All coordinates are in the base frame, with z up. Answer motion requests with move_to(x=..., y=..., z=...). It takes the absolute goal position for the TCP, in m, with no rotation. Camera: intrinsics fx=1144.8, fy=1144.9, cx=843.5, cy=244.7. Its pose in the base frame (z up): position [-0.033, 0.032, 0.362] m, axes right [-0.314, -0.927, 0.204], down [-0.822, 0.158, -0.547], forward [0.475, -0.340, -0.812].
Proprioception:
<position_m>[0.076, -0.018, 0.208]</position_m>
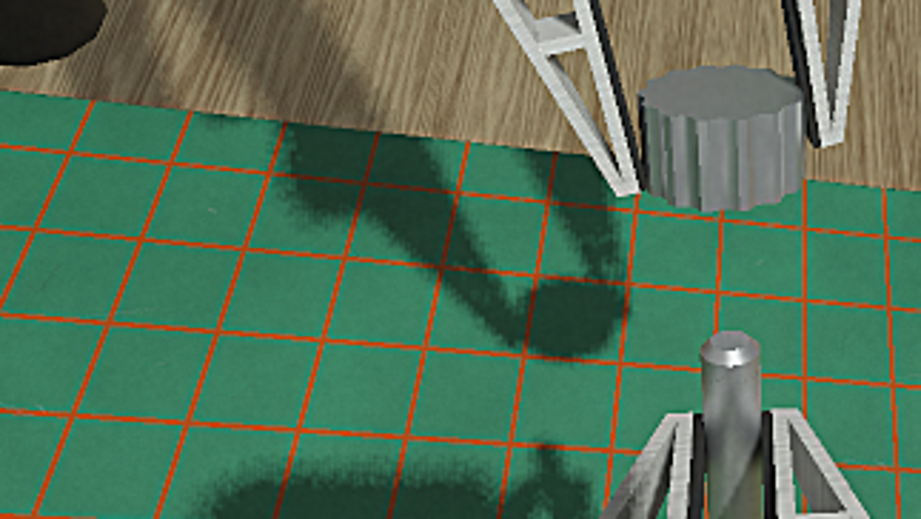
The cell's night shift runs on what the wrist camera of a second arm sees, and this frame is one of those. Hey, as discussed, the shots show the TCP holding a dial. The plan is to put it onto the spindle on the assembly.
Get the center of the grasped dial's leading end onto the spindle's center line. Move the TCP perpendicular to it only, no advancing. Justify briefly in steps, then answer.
Now at [0.076, -0.018, 0.208]
Move by [-0.040, 0.013, 0.024]
x: 0.076 - 0.040 = 0.036
y: -0.018 + 0.013 = -0.005
z: 0.208 + 0.024 = 0.232
So: move_to(x=0.036, y=-0.005, z=0.232)
